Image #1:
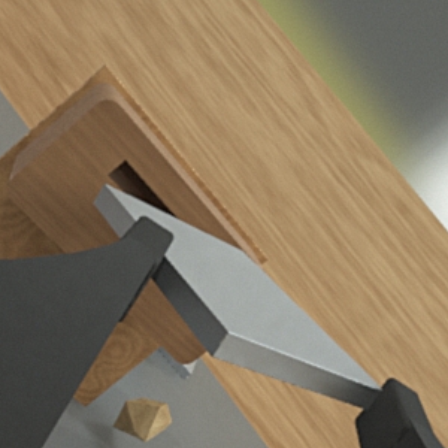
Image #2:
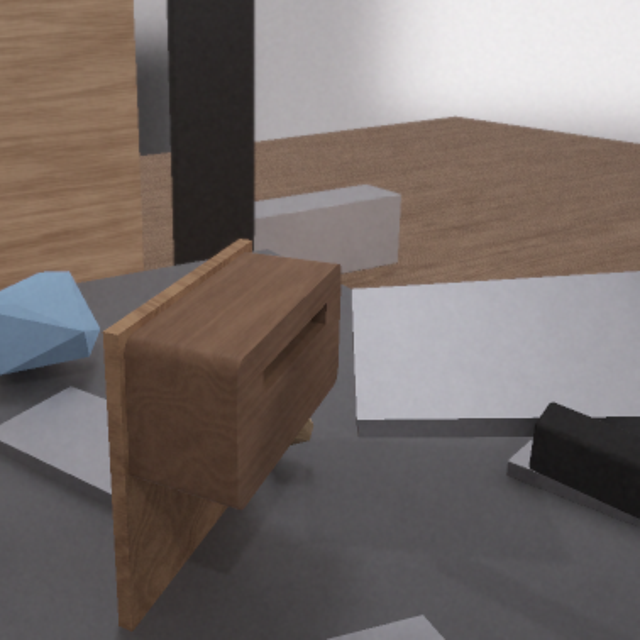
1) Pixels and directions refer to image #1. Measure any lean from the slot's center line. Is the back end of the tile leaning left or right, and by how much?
Right, 12°
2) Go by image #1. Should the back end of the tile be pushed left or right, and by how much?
Left, 12°
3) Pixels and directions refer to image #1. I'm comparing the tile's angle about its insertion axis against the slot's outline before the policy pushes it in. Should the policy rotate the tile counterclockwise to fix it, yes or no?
No.
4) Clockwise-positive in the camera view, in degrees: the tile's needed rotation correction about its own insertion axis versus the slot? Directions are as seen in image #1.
18°
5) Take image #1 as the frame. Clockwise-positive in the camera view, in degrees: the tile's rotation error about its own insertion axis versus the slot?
-18°
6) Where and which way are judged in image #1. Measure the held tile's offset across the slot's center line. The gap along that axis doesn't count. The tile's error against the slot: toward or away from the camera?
Toward
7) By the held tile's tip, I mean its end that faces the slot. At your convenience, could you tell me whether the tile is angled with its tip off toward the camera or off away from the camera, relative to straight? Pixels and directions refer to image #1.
Toward
